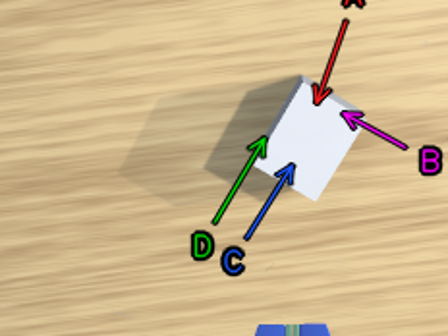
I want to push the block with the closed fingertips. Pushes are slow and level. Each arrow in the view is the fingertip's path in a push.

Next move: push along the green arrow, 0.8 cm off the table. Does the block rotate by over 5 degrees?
Yes.

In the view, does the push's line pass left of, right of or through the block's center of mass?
Left of it

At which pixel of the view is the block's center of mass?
(308, 135)

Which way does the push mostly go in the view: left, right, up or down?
up
